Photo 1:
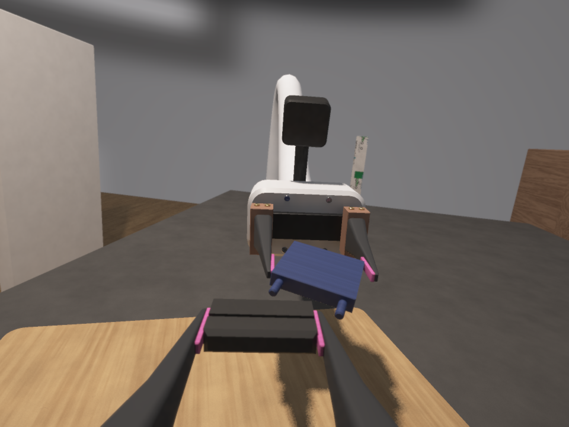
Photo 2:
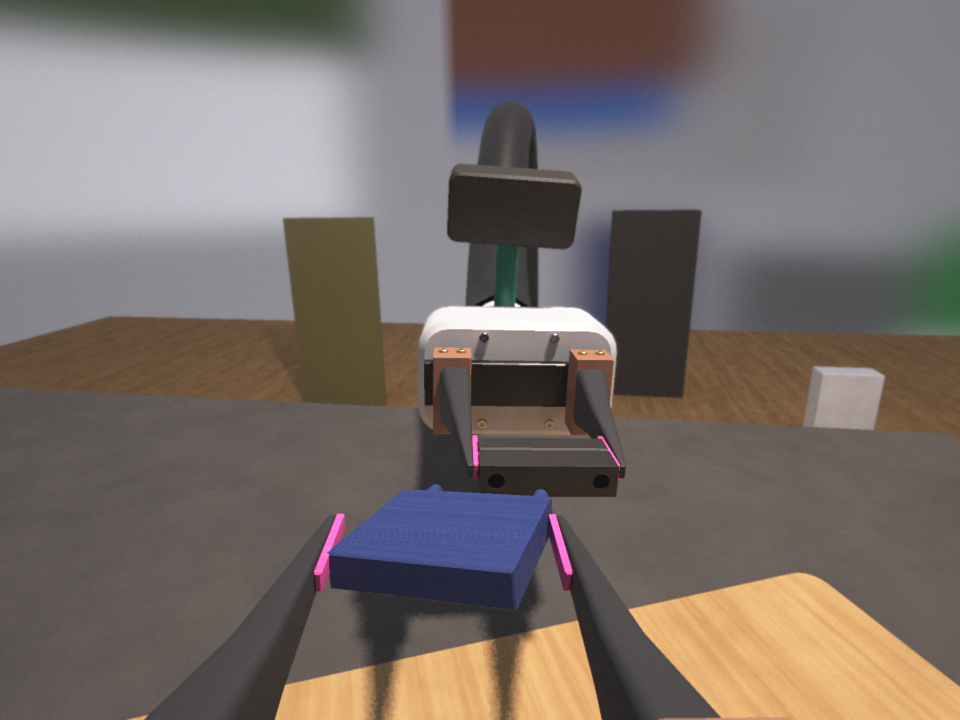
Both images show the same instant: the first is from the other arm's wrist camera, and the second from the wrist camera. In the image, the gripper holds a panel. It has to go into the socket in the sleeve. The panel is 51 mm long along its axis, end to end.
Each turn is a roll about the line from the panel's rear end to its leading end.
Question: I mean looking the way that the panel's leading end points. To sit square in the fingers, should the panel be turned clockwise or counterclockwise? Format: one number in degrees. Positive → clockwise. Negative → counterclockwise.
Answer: 6
